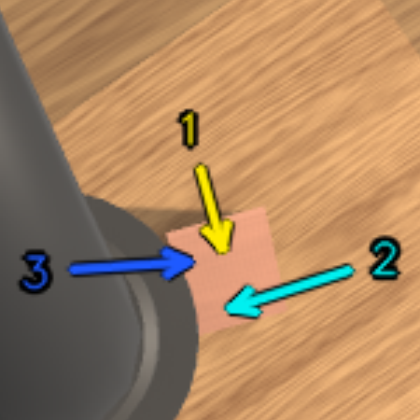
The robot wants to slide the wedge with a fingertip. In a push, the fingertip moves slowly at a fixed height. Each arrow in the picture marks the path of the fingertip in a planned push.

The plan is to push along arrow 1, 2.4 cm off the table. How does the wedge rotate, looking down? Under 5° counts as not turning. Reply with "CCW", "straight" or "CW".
straight
